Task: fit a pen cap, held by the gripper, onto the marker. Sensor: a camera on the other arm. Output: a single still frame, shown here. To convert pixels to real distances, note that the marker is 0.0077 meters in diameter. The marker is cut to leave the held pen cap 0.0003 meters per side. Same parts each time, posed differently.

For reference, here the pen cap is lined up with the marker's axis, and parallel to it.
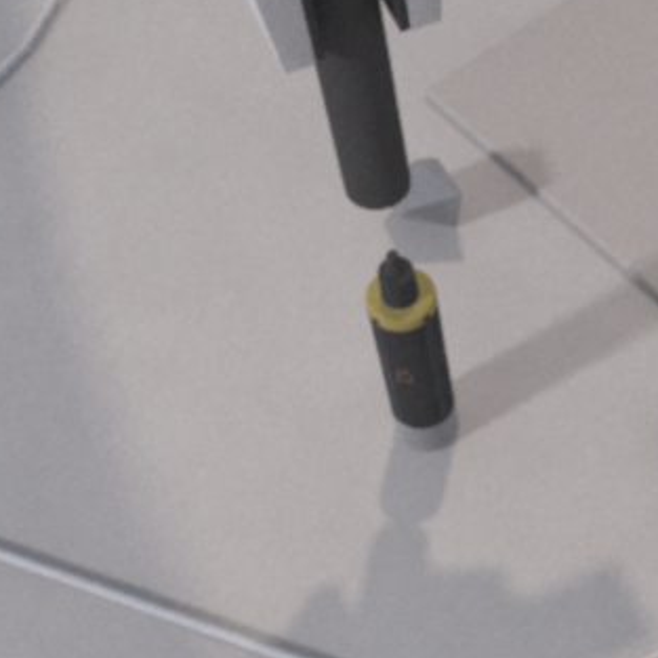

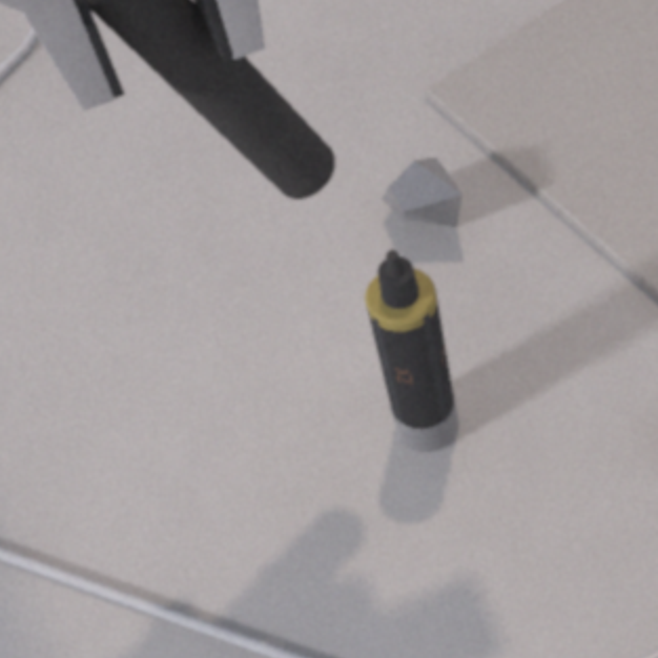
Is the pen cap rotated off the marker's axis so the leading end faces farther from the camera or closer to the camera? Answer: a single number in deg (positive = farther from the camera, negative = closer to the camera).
3

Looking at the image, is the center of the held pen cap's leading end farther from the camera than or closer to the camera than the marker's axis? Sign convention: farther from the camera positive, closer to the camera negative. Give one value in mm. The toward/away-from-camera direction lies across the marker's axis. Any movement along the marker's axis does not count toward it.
6

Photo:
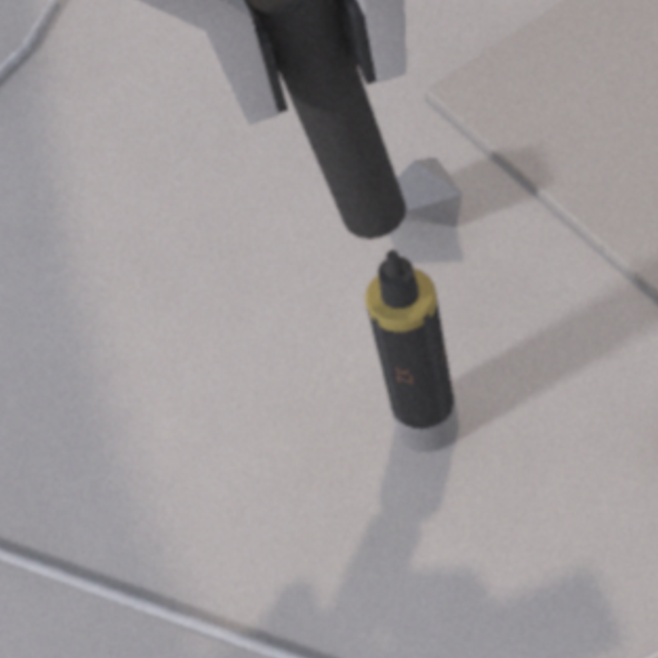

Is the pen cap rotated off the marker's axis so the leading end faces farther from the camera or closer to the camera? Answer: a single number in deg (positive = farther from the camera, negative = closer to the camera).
2

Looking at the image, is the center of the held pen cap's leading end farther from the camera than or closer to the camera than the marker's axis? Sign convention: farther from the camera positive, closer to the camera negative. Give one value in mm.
1

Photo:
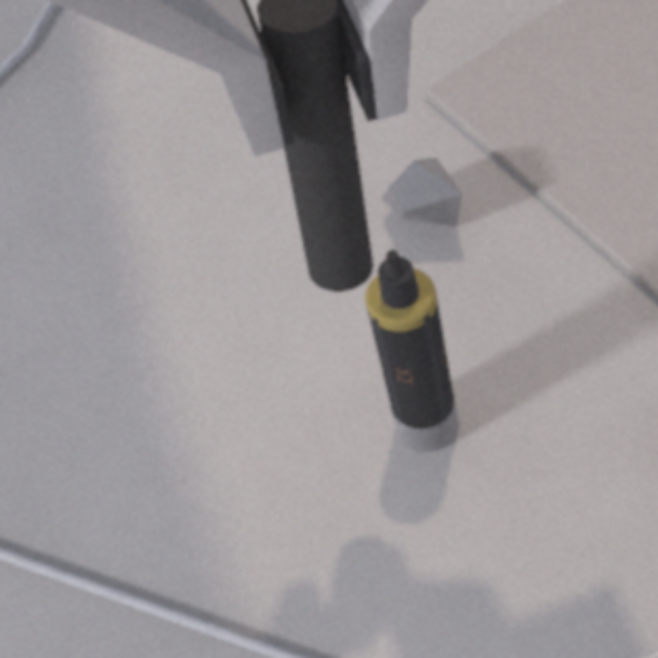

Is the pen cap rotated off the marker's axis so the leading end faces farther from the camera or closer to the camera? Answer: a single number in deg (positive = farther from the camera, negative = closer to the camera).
-6

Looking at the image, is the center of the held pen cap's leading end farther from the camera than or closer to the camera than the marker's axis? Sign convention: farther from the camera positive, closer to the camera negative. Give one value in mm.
-6

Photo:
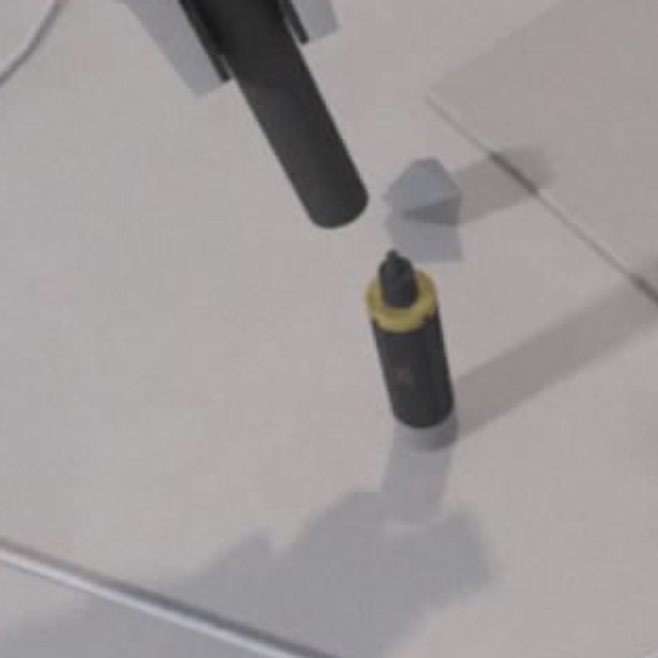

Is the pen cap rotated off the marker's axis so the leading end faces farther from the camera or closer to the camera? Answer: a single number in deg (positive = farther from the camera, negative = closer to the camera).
-6

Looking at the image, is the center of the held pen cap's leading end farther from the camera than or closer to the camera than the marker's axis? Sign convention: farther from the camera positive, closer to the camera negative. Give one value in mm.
6

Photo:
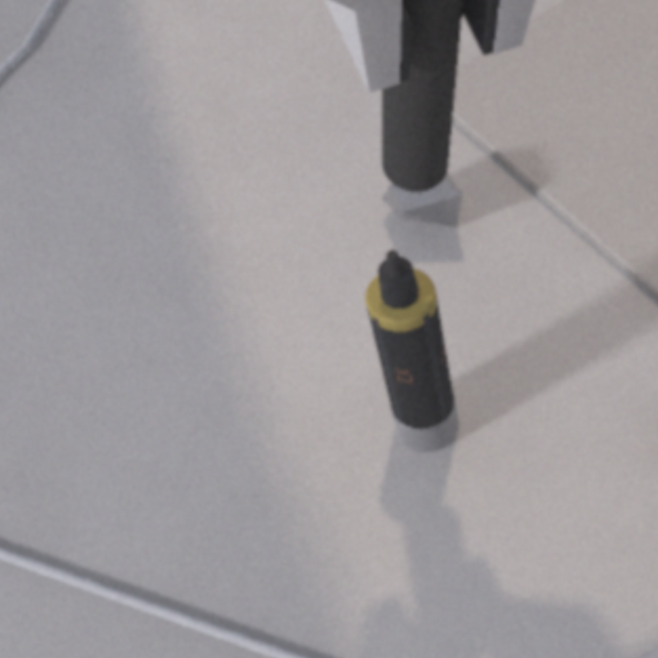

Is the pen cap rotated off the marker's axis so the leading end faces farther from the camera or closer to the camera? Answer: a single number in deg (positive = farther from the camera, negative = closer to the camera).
11

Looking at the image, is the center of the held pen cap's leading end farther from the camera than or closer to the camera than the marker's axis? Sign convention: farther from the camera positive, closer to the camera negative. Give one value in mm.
3

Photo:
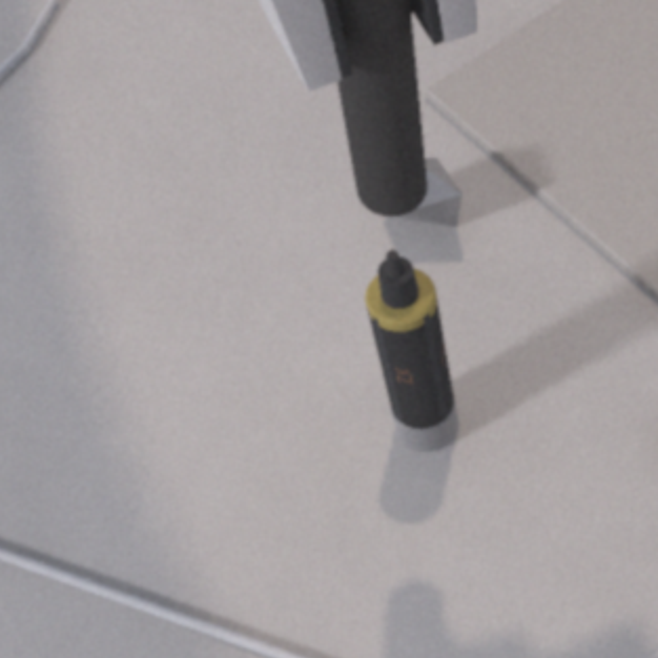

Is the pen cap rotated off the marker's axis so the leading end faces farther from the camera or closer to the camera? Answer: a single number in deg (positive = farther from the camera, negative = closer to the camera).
7

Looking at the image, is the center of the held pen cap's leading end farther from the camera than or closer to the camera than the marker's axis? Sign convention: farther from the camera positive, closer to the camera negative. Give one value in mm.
-10

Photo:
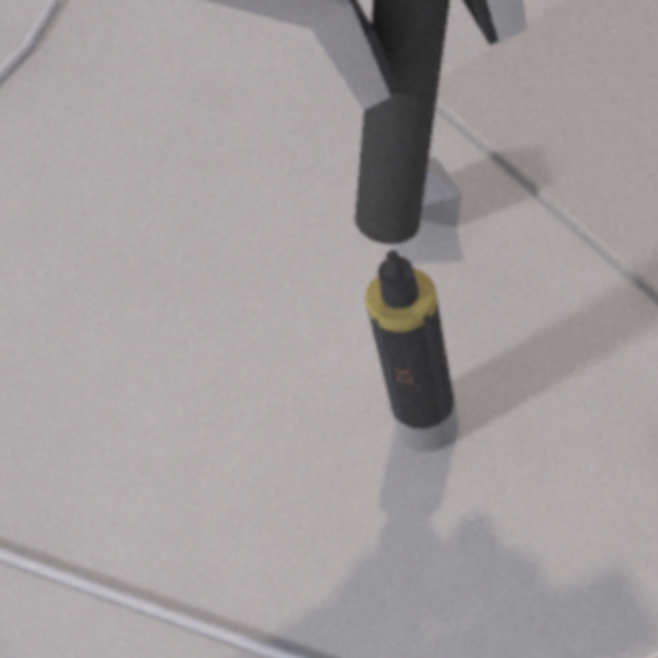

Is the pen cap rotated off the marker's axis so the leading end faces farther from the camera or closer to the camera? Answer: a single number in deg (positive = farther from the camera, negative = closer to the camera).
-4

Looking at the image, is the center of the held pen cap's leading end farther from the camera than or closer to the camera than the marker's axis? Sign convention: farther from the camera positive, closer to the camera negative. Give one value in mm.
-2
